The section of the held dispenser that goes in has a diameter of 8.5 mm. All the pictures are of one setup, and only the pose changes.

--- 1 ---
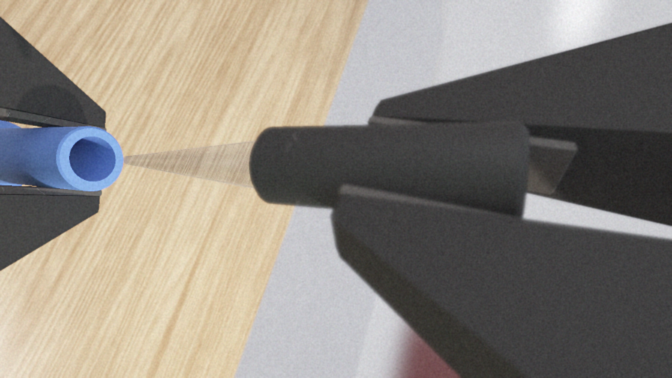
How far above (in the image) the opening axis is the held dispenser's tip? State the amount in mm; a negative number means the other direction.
0

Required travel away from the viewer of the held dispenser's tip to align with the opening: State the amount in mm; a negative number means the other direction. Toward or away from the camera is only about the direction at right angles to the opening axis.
0
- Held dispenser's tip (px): (127, 160)

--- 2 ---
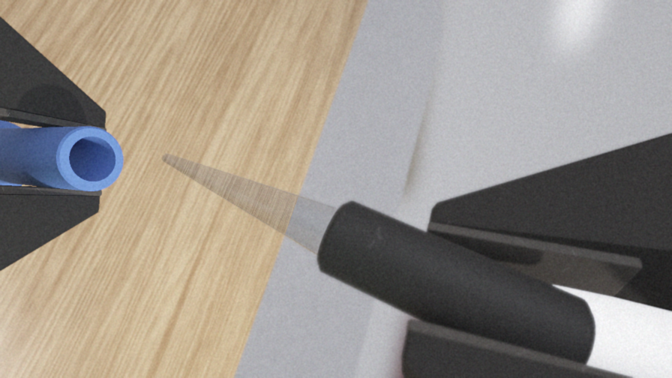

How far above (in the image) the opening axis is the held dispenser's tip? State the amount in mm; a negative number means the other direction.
1

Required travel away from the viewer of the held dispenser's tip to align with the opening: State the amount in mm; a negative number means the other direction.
1
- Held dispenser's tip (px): (165, 157)

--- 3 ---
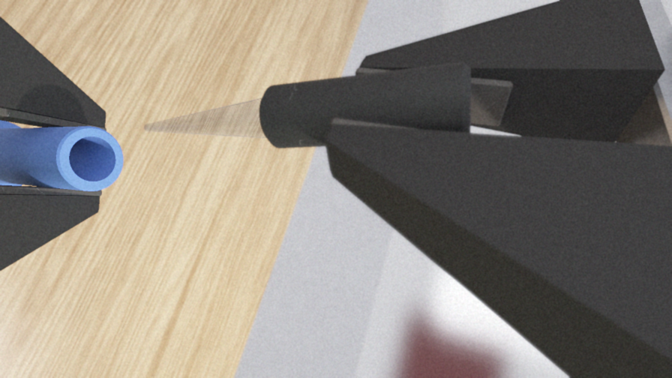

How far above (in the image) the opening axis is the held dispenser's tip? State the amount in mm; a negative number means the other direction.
7

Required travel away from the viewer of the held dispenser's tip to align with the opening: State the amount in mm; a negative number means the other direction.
-11
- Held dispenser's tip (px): (146, 127)

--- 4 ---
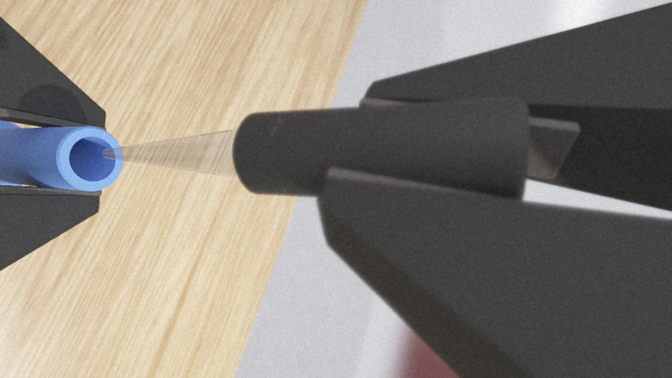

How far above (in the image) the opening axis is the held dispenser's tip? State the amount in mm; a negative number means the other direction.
1

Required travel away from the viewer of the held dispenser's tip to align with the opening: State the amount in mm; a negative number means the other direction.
4
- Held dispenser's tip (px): (106, 153)

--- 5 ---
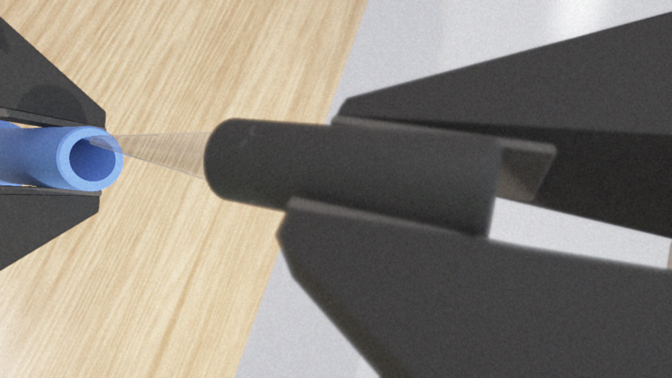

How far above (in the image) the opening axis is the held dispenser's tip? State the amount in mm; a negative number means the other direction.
4

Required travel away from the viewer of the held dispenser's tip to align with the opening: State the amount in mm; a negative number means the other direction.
5
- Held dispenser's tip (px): (93, 140)

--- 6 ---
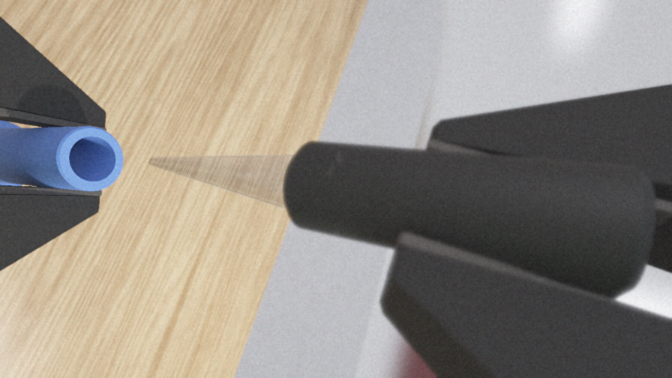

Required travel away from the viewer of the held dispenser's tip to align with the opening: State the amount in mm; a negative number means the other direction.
1
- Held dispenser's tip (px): (153, 161)

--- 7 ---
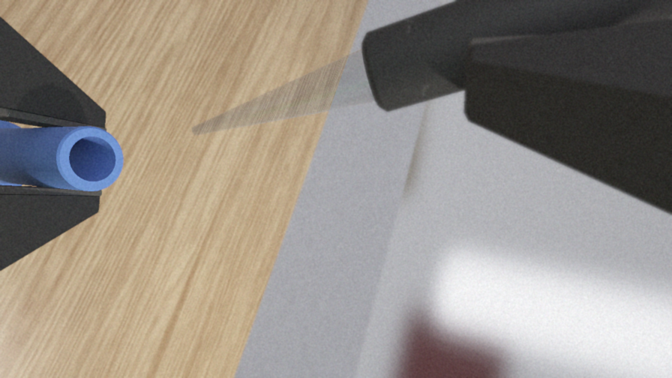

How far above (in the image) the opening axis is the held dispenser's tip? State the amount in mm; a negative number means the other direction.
6

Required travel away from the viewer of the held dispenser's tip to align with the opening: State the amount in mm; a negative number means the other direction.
-2
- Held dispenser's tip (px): (194, 131)

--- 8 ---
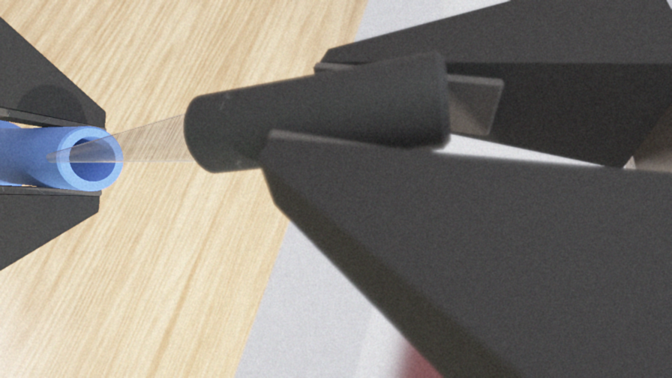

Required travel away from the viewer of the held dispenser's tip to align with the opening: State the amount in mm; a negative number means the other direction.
9
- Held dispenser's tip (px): (50, 157)
